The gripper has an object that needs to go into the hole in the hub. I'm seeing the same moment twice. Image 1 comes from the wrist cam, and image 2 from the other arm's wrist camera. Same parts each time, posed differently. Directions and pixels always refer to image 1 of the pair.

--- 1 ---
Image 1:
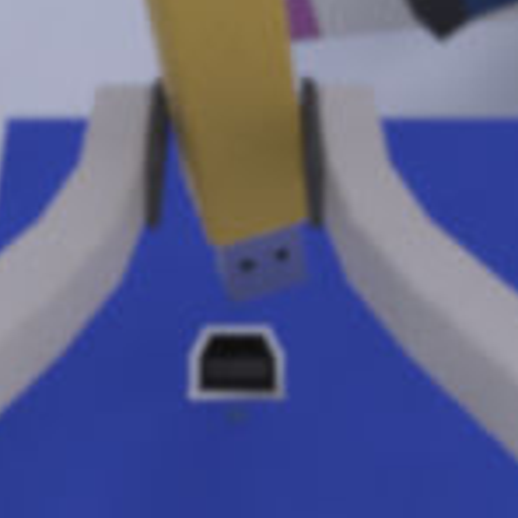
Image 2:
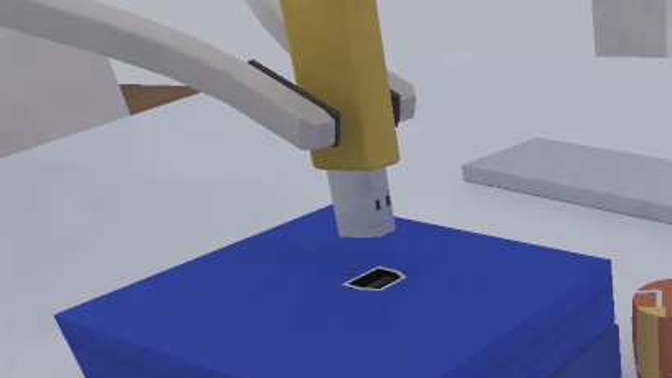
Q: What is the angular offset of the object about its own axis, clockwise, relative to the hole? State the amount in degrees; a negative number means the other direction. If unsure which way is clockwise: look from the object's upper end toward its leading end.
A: -16
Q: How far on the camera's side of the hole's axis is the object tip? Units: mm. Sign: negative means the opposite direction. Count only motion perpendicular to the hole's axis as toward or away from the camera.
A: -3.9
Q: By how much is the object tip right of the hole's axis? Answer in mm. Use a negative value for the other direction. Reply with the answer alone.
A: 2.2
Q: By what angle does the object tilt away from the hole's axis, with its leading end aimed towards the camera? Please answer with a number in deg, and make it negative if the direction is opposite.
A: -3
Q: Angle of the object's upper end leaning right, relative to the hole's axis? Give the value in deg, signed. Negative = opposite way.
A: -7
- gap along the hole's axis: 10.8 mm

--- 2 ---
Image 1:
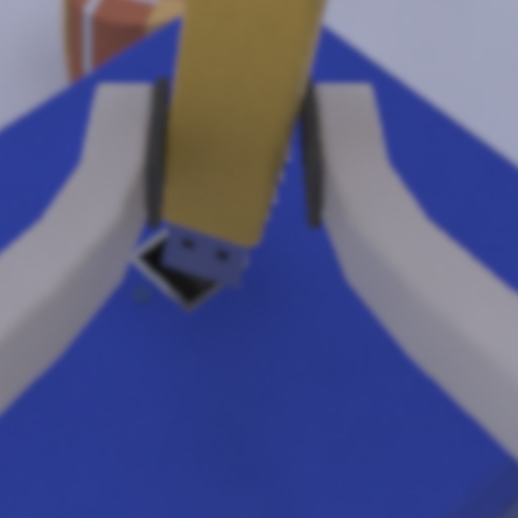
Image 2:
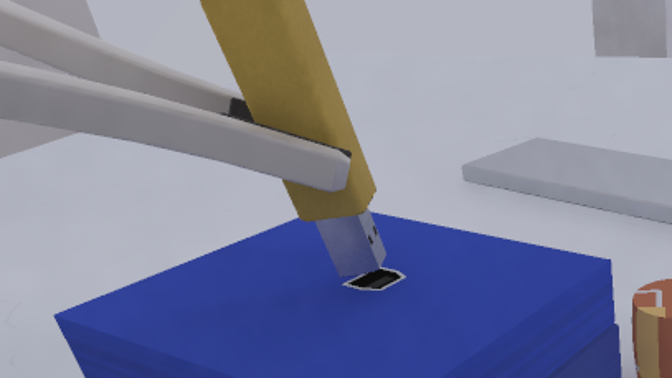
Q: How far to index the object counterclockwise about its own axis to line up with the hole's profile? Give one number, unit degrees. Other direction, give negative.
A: -30
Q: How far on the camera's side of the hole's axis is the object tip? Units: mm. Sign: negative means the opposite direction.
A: 1.3
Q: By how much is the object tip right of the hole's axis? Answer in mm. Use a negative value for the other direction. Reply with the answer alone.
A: 2.2
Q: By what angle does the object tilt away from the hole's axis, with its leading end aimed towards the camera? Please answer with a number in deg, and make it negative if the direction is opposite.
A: -7
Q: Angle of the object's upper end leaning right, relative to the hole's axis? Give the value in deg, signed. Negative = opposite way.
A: 4
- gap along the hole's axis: 4.2 mm

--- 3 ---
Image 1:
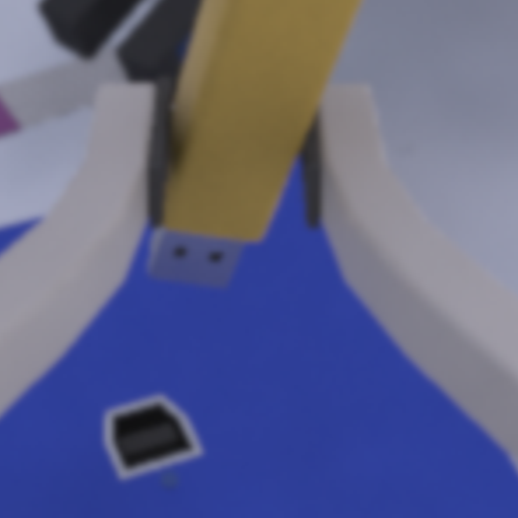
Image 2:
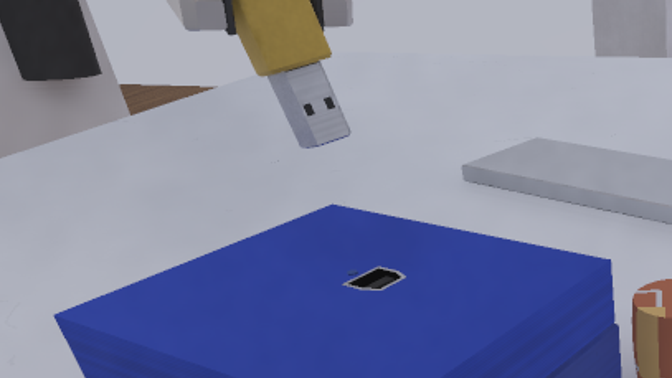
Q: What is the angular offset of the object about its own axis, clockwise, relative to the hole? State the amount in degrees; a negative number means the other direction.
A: 23
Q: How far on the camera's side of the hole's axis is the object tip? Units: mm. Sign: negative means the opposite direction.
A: -2.1
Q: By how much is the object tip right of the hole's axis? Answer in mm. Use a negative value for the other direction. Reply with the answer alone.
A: 2.9
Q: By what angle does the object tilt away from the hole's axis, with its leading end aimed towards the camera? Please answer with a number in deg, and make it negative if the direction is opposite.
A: -11
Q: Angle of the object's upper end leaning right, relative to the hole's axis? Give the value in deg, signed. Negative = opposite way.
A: 8
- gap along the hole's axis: 27.4 mm

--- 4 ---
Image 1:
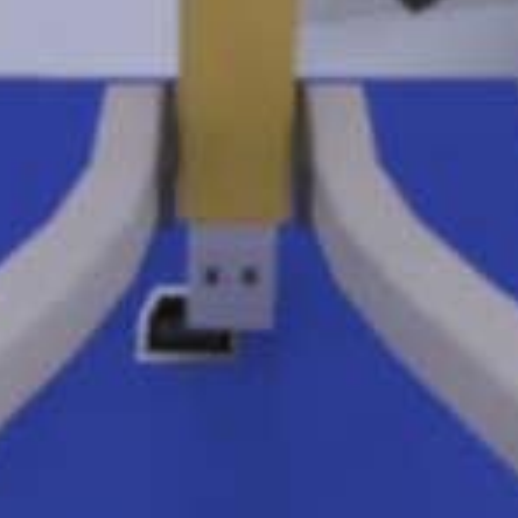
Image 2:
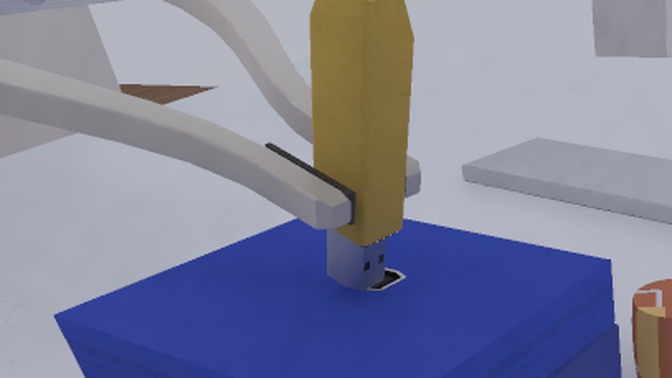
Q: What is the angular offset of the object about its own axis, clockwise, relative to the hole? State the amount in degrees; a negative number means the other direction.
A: 0
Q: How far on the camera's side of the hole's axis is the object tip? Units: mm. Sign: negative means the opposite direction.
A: 0.3
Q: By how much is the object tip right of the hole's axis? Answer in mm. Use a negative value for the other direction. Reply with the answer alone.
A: 3.9
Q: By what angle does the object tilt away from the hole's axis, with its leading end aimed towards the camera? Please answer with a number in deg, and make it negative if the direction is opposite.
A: 20
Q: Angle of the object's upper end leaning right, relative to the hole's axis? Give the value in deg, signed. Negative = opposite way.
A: 2
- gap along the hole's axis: 2.1 mm

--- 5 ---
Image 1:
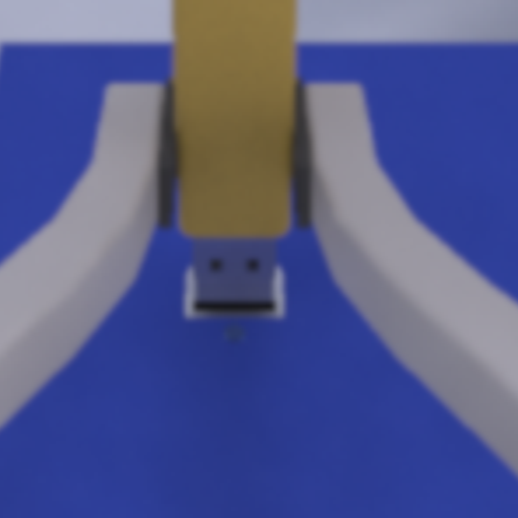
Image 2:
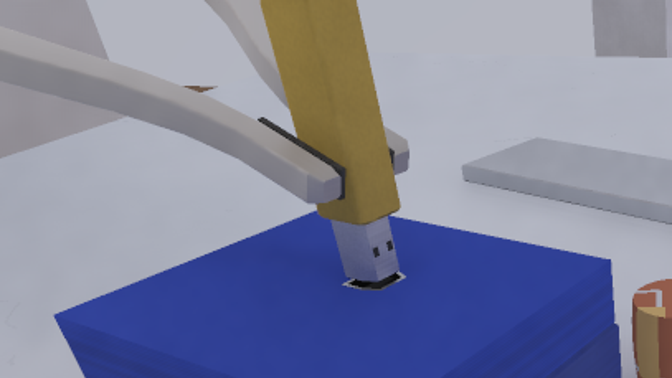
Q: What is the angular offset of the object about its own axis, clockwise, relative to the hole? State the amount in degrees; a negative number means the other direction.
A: 0
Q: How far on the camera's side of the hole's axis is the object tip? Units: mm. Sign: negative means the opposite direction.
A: 0.0
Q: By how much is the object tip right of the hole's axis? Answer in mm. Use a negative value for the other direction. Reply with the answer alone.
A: 0.0
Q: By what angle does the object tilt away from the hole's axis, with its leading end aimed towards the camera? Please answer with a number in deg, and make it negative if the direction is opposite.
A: 0
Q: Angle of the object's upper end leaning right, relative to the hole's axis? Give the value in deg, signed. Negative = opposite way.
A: 0
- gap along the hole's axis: 1.3 mm
